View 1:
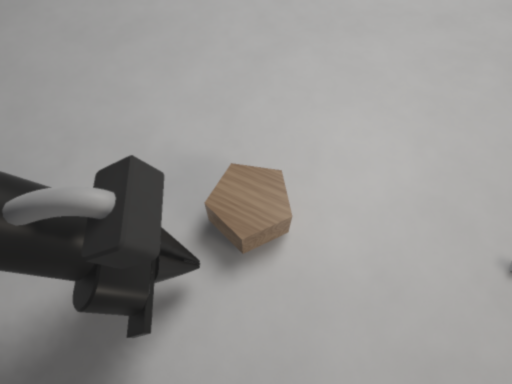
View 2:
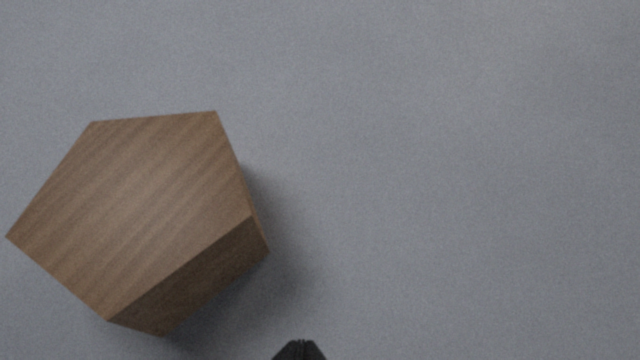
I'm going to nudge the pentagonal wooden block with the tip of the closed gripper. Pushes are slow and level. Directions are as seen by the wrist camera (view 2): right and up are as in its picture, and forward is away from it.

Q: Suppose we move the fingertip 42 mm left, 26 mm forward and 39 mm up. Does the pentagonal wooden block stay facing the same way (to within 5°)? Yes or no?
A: No

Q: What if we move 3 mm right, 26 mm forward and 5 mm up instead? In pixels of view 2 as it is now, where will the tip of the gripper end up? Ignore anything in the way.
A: (313, 305)
